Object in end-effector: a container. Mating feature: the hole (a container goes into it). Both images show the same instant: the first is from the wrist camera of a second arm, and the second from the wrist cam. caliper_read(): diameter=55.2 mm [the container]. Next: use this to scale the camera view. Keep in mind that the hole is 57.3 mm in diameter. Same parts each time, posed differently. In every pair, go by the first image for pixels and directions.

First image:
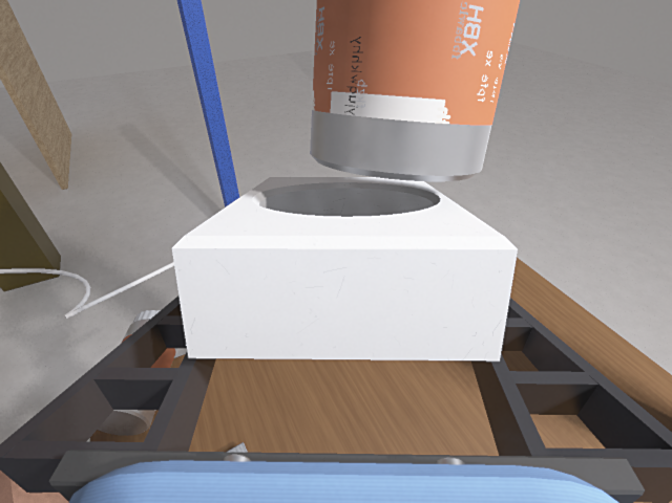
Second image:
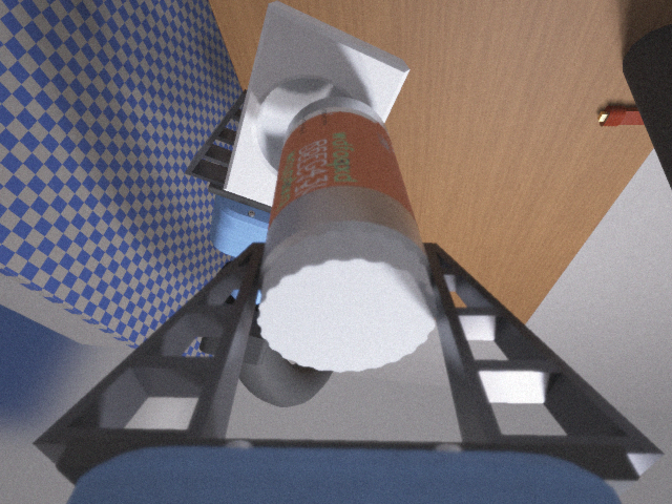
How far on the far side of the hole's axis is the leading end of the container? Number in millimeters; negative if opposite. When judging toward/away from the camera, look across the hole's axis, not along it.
3.7
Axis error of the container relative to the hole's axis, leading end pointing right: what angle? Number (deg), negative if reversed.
-5
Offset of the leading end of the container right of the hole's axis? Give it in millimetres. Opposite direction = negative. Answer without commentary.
15.3
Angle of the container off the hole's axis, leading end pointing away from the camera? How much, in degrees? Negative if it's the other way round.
4
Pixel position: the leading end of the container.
(392, 164)
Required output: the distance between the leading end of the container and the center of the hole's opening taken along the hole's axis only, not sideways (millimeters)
9.9

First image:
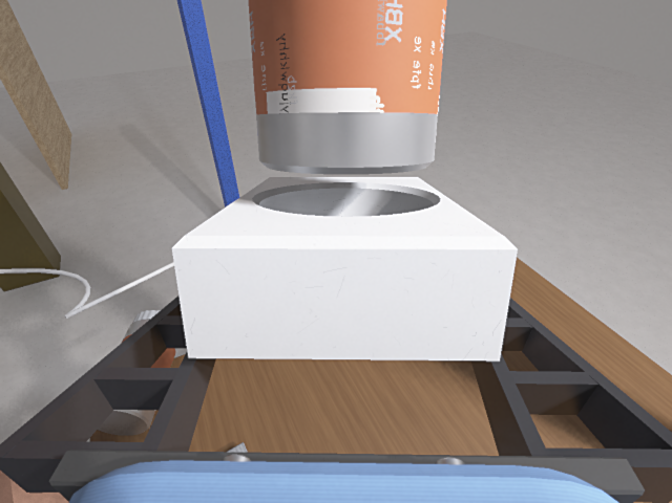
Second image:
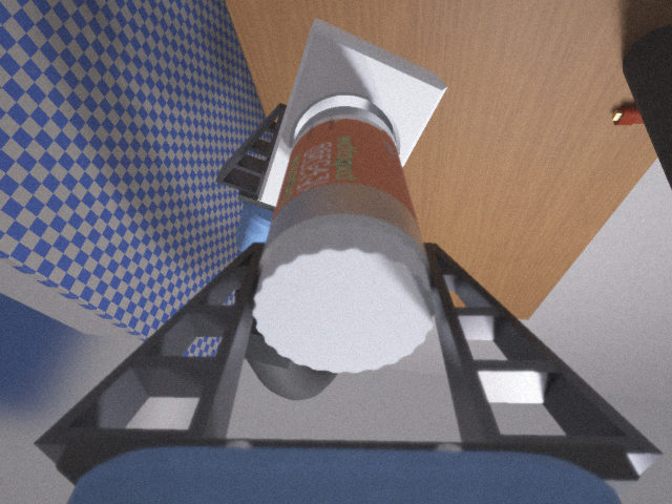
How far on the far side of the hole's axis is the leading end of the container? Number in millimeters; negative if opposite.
0.0
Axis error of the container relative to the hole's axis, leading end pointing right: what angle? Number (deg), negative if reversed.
0
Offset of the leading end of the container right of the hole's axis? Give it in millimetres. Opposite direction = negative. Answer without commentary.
0.0
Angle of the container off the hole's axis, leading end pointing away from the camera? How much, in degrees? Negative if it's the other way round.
0
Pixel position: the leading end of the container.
(346, 164)
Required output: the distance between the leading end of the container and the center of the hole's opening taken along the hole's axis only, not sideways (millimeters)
10.0

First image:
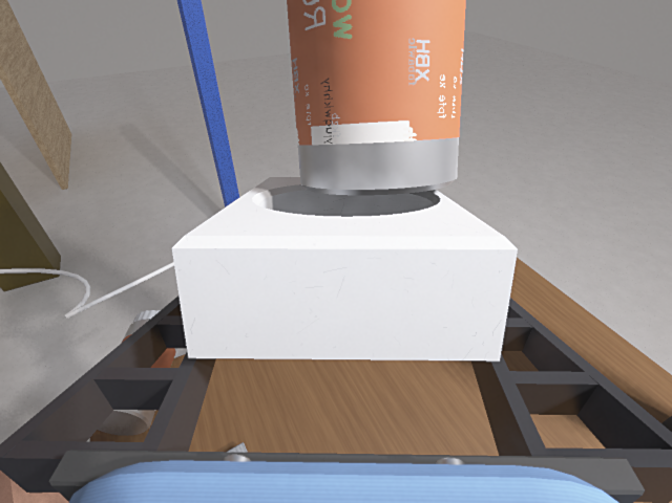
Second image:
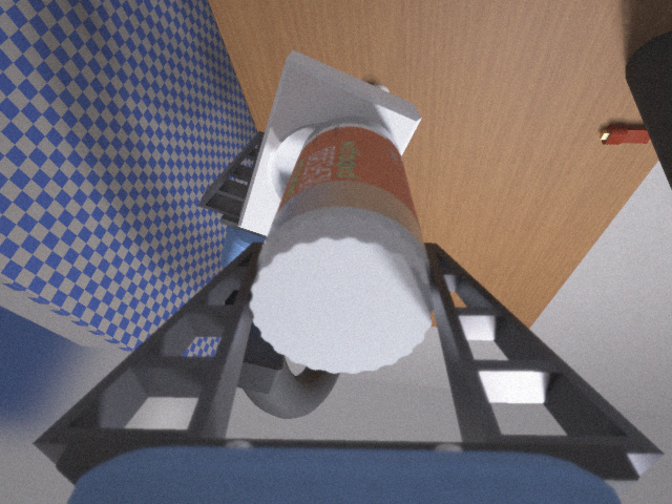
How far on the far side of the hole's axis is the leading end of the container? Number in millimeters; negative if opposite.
13.1
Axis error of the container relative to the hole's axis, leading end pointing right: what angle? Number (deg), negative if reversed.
3
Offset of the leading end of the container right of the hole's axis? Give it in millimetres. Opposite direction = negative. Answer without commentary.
10.7
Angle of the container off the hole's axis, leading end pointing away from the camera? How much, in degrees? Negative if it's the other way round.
-1
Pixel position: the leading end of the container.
(377, 184)
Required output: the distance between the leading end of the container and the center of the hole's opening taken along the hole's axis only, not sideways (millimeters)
2.0

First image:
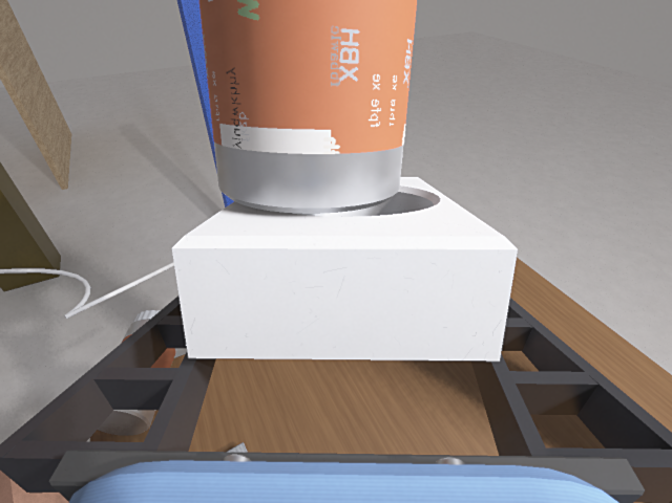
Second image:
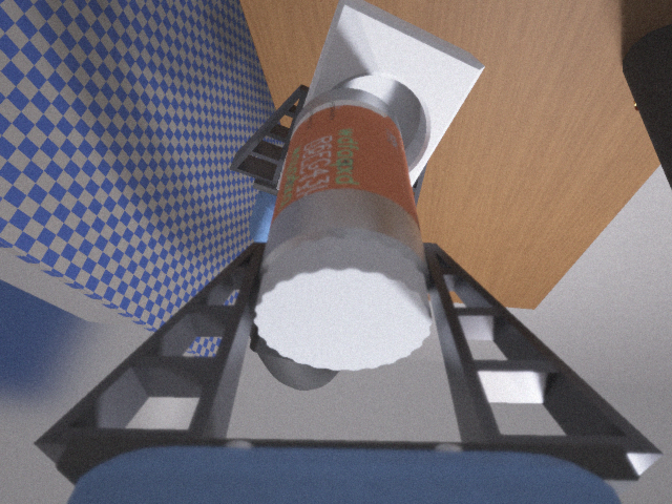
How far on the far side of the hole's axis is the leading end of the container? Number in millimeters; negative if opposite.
-5.7
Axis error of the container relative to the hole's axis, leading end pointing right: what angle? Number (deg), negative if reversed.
-1
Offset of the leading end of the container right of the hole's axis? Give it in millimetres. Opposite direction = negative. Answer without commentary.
-11.4
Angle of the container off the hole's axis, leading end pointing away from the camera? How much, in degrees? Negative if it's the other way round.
5
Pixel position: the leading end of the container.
(310, 188)
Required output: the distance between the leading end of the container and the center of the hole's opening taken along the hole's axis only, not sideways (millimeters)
3.2

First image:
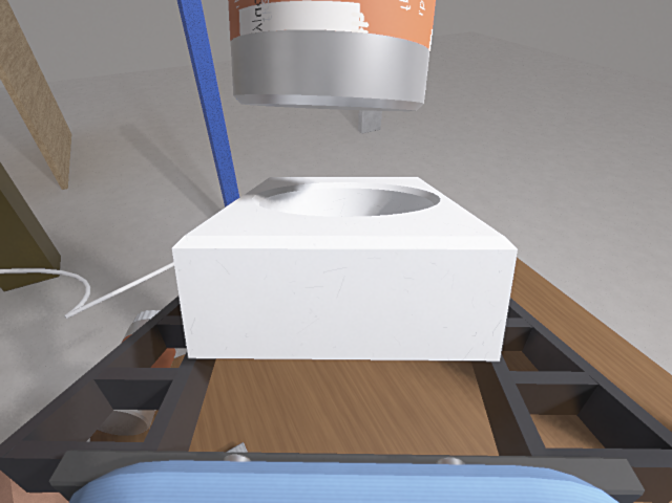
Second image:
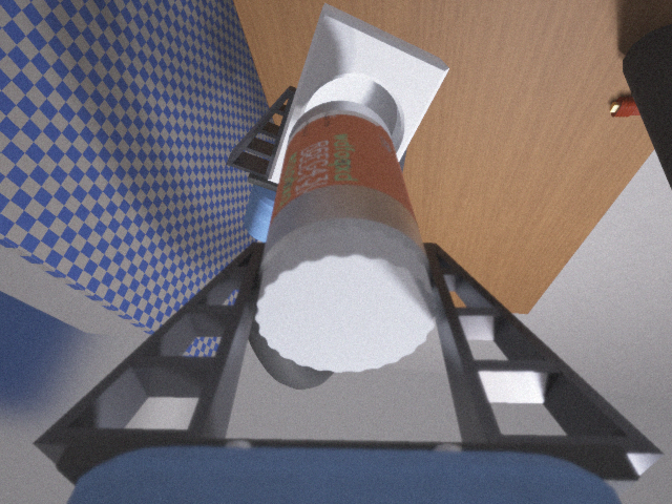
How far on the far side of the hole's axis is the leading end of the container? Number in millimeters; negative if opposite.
-4.3
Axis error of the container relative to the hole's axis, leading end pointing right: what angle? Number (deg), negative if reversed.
-2
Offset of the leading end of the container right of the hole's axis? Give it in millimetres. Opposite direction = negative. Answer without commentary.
-5.3
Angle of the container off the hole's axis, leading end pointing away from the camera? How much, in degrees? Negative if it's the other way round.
1
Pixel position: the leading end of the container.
(329, 107)
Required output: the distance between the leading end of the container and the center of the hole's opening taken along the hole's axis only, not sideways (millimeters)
27.2
